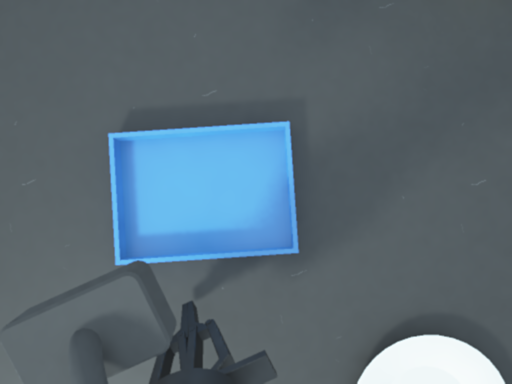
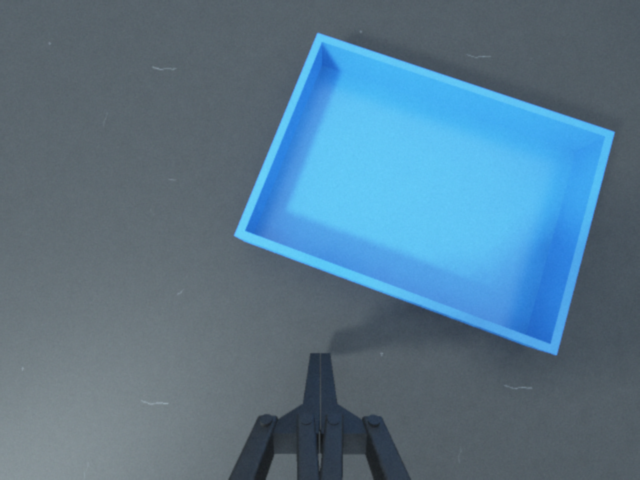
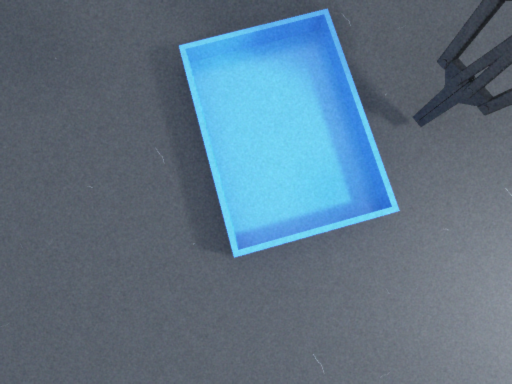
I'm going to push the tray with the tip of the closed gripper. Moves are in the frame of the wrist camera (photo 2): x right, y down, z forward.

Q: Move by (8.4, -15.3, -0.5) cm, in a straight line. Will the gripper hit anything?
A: Yes

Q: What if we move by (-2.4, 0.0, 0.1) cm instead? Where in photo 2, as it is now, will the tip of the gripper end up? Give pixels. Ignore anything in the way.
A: (273, 360)
